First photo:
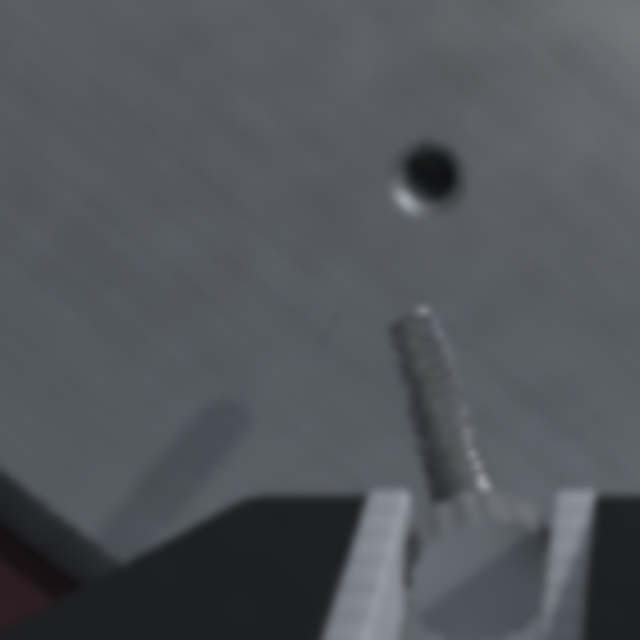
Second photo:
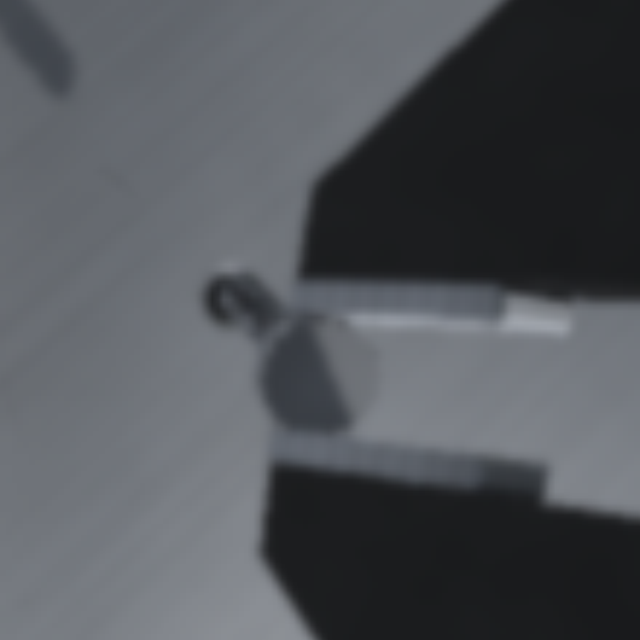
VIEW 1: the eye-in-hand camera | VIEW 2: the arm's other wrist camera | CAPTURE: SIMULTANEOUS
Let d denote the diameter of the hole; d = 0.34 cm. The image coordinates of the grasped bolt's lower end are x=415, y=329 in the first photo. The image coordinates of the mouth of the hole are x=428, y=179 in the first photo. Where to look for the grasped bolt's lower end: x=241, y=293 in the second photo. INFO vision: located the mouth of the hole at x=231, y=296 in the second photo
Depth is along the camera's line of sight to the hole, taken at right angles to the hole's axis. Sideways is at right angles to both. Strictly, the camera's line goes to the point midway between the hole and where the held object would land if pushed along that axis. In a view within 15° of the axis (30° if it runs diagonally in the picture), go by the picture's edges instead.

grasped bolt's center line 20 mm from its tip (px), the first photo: x=474, y=547
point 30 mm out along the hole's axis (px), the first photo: x=360, y=349
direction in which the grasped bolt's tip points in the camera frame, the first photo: [-0.24, -0.47, 0.85]
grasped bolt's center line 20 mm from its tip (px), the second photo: x=310, y=367
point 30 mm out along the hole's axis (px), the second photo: x=452, y=304
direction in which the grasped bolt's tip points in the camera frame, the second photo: [-0.18, -0.24, 0.95]
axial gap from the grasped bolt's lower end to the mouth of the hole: 12.0 mm
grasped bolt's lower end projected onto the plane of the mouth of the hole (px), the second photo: x=163, y=290
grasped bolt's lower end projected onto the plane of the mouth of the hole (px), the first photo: x=437, y=263
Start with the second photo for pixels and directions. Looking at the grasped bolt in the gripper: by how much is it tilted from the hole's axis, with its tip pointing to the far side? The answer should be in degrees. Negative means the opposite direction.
+14.1
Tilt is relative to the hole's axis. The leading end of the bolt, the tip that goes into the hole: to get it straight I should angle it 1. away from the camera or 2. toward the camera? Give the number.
2
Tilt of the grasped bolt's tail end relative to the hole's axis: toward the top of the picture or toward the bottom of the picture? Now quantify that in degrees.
down, 12.2°
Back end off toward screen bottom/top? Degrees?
Toward screen bottom, 12.2°
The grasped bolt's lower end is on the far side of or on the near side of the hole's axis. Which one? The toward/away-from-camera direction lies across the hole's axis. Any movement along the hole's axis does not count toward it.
near side
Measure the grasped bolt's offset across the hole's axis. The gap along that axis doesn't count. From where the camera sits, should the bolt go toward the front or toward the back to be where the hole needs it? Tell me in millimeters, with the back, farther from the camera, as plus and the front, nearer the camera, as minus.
+5.2 mm
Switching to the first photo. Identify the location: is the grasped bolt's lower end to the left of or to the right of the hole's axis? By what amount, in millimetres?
right, 2.2 mm
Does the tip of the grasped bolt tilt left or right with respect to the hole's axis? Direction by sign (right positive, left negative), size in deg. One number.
-17.3
